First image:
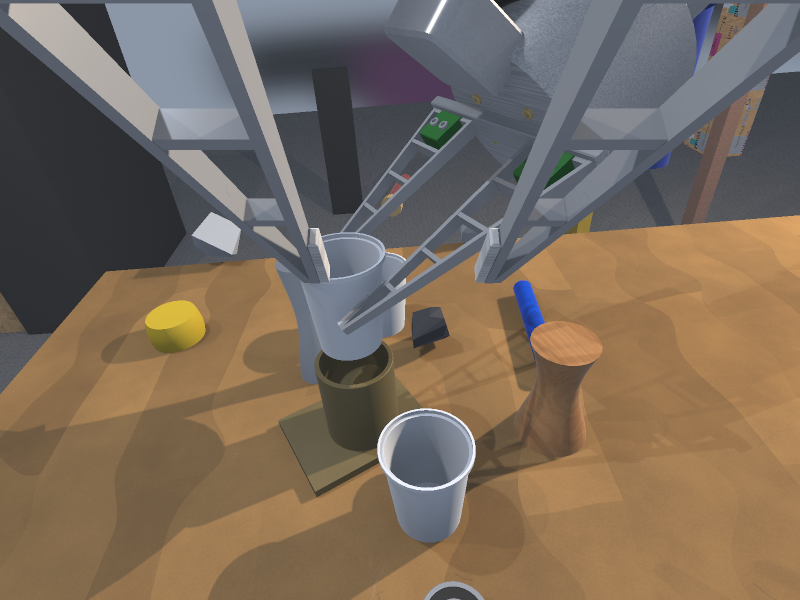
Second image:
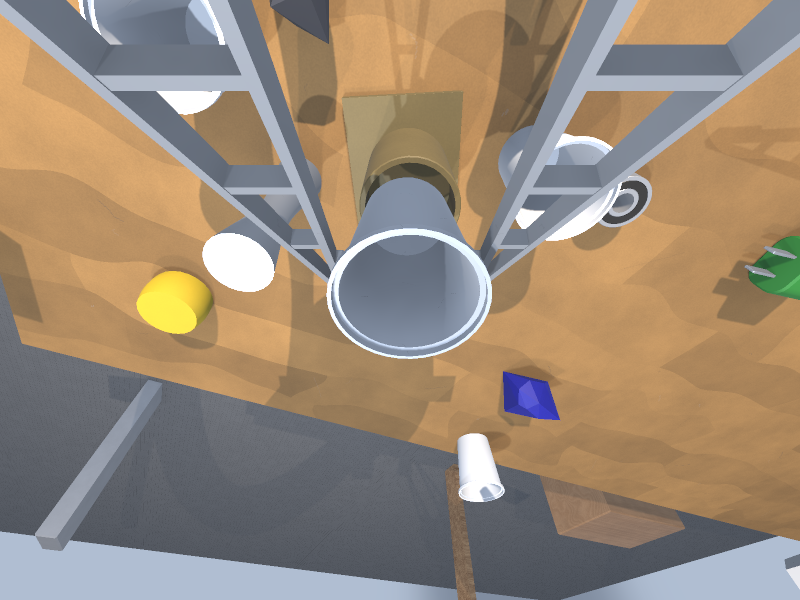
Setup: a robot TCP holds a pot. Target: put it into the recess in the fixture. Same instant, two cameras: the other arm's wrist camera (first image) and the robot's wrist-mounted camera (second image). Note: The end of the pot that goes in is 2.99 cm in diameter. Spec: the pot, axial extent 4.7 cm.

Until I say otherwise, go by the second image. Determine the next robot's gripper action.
It's lined up and straight, so slide it straight in.
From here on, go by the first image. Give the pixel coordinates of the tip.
(351, 339)
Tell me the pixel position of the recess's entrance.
(353, 359)
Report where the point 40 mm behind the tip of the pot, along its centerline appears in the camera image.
(340, 268)
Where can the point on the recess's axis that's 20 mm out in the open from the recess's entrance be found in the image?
(348, 327)
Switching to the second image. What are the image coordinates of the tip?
(406, 219)
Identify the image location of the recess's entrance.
(410, 209)
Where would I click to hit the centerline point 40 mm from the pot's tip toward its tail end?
(408, 285)
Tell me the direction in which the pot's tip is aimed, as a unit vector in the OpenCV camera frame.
[0.00, -0.62, 0.79]
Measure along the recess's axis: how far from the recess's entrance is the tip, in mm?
11.3 mm
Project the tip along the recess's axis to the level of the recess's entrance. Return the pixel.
(406, 207)
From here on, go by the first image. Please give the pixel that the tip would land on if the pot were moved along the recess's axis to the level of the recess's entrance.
(354, 356)
